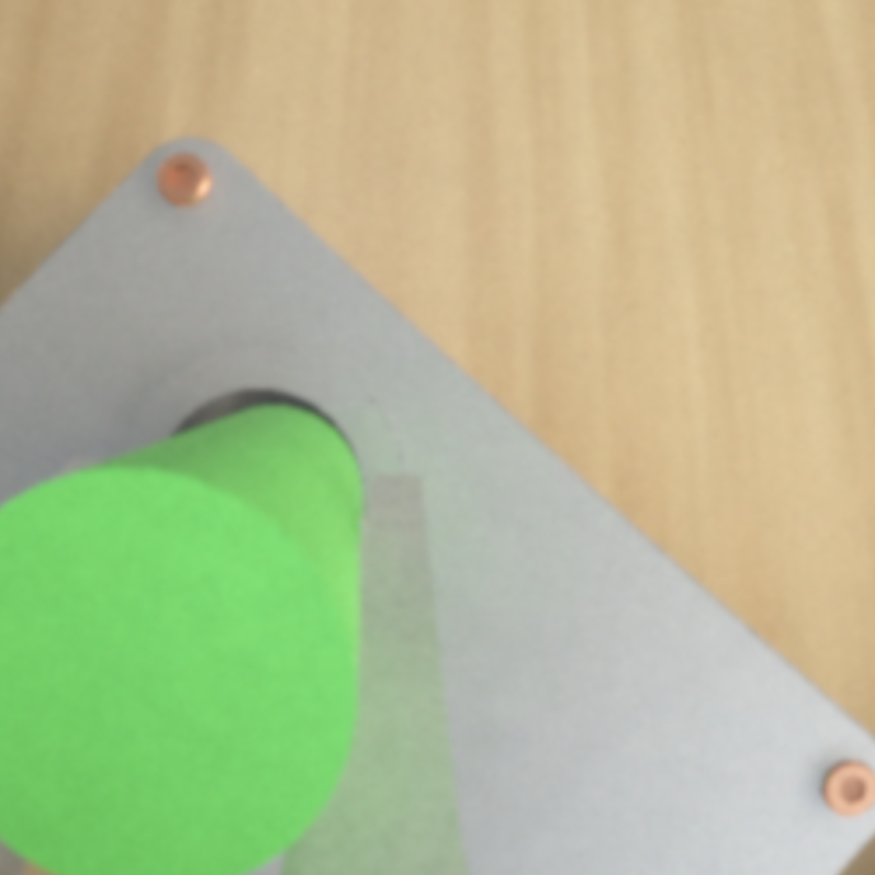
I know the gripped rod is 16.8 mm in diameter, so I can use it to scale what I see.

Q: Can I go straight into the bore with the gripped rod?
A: Not yet. Tilt the gripped rod's back end 6.5° left and 8.2° up in the image, pivoting on its tip. Shift the gripped rod 2.3 mm left. Then slide it straight in.
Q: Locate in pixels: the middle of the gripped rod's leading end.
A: [275, 492]
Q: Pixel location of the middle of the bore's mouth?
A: [256, 493]
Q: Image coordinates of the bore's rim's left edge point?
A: [154, 490]
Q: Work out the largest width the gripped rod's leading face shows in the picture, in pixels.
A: 174 px
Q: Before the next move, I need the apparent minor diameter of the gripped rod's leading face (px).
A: 170 px
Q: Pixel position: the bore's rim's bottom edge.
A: [255, 599]
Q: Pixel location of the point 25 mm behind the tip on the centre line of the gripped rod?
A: [255, 520]
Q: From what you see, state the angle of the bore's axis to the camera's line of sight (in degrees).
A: 11.2°
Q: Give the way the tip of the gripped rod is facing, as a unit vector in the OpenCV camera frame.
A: [-0.10, 0.12, 0.99]
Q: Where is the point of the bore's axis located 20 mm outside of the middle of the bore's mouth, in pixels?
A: [213, 479]
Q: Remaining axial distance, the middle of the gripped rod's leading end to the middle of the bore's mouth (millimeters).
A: Hard to tell from nearly end-on: roughly 0 to 6 mm. A side view would settle it.
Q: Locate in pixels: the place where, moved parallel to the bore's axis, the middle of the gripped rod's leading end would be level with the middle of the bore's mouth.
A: [279, 494]
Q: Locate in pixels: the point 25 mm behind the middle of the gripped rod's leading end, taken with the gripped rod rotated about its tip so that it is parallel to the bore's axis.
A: [220, 474]
